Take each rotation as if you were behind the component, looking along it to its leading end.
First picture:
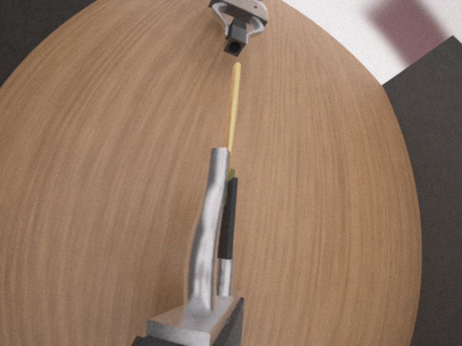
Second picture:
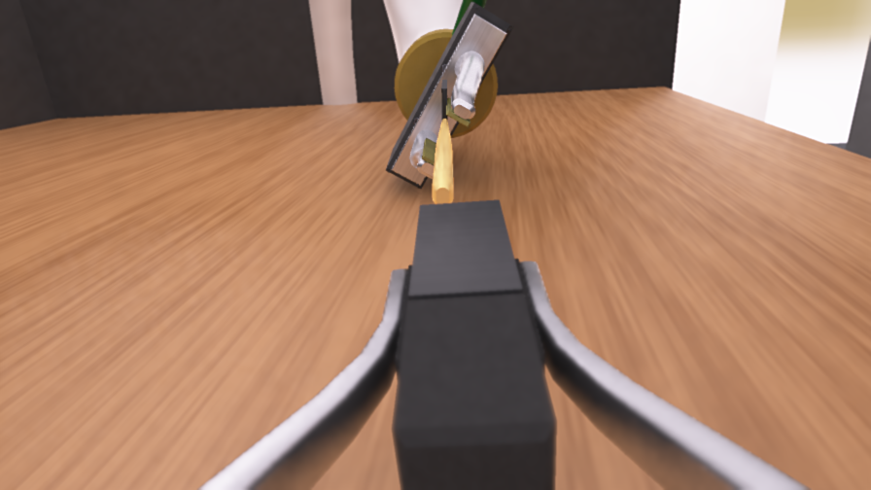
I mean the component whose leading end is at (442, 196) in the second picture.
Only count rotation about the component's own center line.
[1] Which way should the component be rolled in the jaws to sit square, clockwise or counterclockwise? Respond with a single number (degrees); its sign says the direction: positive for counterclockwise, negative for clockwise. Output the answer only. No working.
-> 30.3
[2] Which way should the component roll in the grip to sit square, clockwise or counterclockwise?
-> counterclockwise
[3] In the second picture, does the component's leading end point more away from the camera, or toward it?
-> toward
